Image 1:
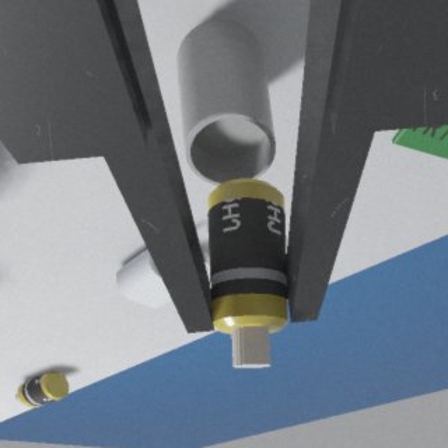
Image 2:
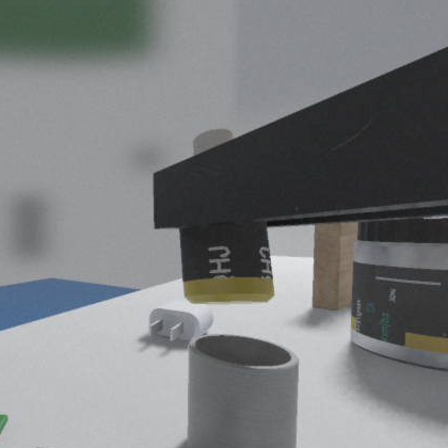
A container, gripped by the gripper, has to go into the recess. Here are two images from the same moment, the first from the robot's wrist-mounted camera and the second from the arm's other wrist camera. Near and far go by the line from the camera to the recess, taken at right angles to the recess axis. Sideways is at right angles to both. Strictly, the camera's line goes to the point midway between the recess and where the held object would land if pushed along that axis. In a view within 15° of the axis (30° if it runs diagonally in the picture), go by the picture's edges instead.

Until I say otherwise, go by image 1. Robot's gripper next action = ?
Tilt the container's tail end 5° right and 14° to the near side, pivoting on its leading end. Shift the container 3 mm left and 2 mm to the near side. Then guide it straight in.
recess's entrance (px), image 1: (230, 154)
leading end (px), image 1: (245, 195)
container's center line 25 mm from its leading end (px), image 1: (248, 275)
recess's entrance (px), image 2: (240, 348)
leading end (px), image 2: (227, 303)
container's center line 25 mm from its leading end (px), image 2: (220, 223)
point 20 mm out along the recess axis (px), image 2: (241, 283)
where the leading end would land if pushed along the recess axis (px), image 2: (226, 348)
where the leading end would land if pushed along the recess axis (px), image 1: (241, 157)
